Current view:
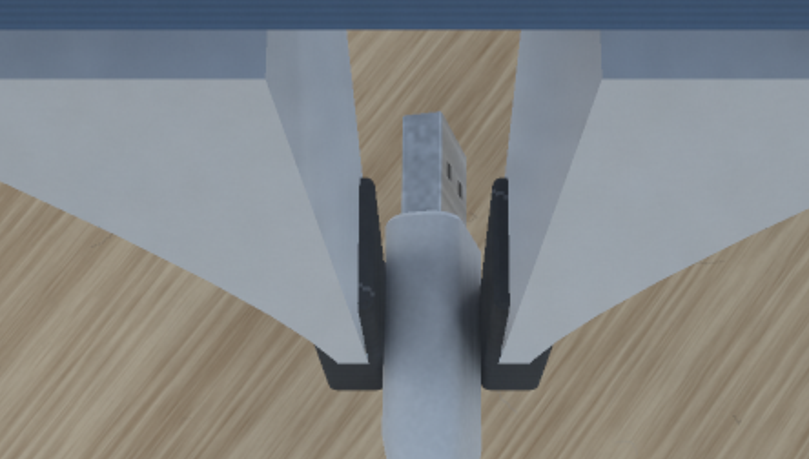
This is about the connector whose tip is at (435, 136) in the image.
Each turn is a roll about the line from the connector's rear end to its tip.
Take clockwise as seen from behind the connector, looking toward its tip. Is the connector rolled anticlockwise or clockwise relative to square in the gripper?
Anticlockwise

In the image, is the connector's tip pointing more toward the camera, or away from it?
Away

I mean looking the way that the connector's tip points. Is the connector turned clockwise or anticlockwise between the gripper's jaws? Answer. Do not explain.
Anticlockwise

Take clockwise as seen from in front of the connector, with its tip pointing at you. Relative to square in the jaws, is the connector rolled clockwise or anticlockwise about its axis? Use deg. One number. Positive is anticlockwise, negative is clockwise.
-14.5

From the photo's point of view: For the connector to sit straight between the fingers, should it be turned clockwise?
Yes
